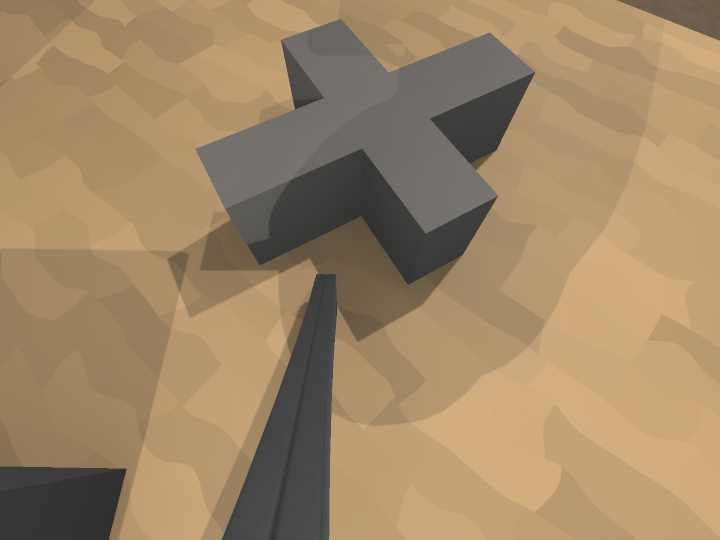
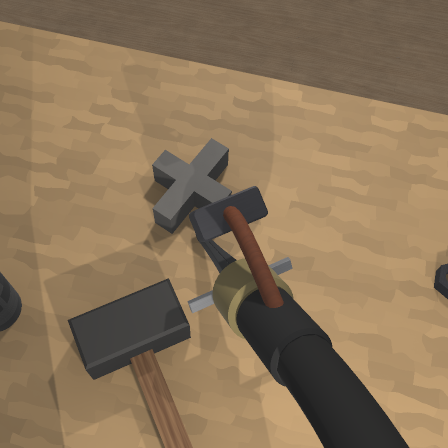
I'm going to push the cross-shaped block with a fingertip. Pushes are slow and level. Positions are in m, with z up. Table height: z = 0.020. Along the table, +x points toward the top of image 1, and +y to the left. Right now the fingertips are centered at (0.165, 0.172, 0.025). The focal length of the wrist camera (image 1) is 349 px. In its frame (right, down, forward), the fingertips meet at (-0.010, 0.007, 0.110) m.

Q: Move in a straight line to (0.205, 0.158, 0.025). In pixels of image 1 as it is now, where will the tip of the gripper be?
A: (369, 187)

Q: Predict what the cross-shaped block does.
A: It slides along with almost no turn.
